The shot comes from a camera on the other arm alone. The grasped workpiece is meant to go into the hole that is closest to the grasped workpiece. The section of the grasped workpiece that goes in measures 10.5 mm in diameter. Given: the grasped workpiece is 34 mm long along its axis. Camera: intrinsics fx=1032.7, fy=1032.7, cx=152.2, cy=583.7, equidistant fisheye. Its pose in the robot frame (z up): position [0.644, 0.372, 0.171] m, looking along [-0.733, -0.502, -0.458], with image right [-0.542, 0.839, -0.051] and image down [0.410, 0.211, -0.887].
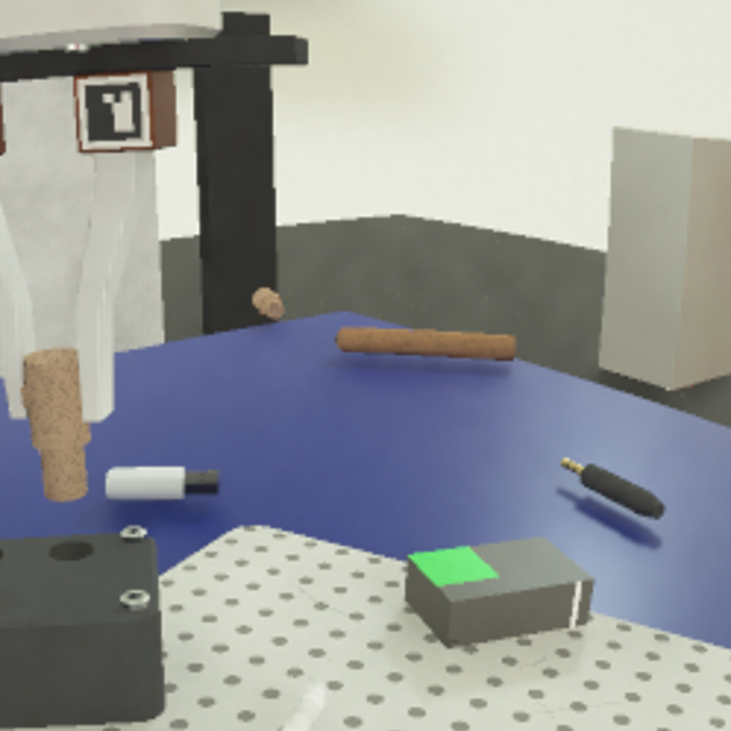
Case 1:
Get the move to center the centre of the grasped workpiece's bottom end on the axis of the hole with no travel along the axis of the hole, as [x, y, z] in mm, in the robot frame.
[0.2, 0.1, 0.0]
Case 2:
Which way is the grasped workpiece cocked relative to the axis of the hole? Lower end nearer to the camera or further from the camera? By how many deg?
0°
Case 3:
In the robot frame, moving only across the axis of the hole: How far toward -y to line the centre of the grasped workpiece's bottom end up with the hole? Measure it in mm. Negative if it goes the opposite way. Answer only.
-0.1
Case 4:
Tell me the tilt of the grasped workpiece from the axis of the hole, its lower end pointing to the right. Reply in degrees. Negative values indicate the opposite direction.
0
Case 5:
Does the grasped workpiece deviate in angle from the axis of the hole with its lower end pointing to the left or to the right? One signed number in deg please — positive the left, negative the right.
0
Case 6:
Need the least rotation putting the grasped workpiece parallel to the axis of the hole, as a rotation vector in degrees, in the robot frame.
[0, 0, 0]
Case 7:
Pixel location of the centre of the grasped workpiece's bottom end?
(66, 493)
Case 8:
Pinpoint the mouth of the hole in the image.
(71, 550)
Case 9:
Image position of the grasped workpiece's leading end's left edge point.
(45, 495)
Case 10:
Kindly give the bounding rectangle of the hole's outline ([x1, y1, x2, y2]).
[48, 541, 94, 561]
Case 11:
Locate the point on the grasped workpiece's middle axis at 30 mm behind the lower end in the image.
(55, 374)
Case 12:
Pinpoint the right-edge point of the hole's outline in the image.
(94, 548)
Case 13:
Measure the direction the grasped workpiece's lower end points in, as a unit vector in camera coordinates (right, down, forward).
[0.05, 0.89, 0.46]
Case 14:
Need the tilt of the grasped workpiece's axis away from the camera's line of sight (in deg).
68°
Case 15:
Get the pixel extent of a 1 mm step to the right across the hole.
4.0
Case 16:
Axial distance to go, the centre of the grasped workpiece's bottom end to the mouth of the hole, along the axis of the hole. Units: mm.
15.3 mm
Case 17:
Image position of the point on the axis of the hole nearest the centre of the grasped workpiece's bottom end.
(65, 493)
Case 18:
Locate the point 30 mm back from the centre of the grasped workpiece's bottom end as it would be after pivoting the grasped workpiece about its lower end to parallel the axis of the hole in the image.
(55, 373)
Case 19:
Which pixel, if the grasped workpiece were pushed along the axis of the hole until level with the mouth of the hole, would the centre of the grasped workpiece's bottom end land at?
(71, 550)
